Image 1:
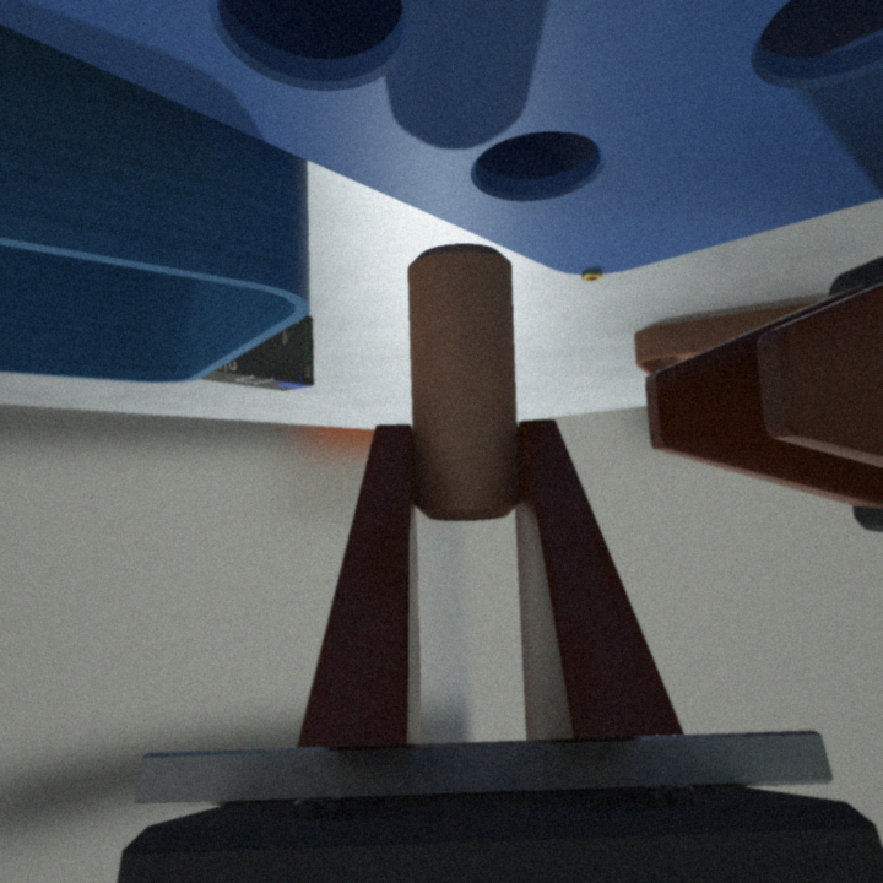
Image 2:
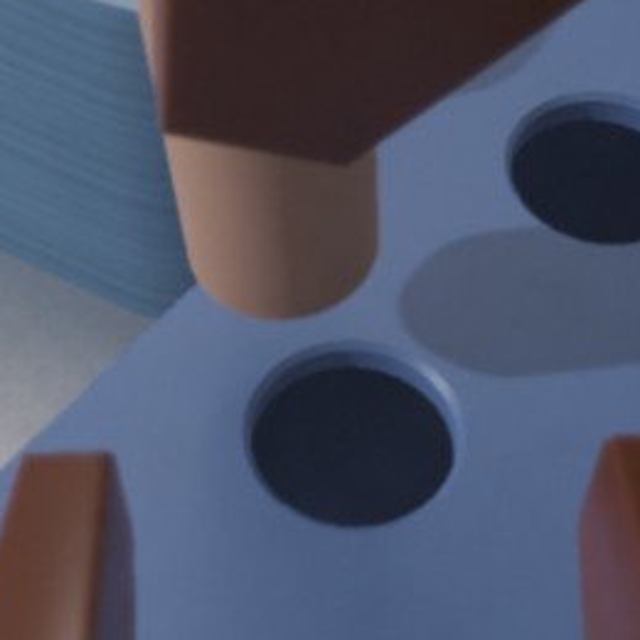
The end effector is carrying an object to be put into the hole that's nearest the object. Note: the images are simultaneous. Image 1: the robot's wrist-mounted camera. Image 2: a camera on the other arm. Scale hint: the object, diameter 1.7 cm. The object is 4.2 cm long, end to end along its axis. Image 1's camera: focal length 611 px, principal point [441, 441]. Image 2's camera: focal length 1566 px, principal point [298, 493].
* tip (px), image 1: [459, 255]
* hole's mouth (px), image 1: [536, 170]
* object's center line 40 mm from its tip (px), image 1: [466, 502]
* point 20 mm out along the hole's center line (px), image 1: [542, 295]
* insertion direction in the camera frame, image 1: [-0.03, -1.00, 0.08]
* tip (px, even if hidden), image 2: [285, 255]
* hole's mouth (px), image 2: [354, 431]
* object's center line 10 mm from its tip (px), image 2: [276, 182]
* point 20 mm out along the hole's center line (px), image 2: [366, 303]
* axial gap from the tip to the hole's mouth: 11.4 mm
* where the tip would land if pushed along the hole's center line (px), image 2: [284, 328]
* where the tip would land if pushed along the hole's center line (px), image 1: [456, 188]
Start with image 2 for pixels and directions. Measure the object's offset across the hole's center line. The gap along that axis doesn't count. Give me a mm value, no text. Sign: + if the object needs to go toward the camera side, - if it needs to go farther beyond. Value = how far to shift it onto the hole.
11.2
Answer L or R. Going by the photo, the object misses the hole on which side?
L
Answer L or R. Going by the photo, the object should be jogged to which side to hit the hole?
R
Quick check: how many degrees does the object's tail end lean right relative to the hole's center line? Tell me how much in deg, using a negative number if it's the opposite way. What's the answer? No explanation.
-5
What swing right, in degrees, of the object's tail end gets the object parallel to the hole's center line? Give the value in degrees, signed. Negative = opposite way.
5
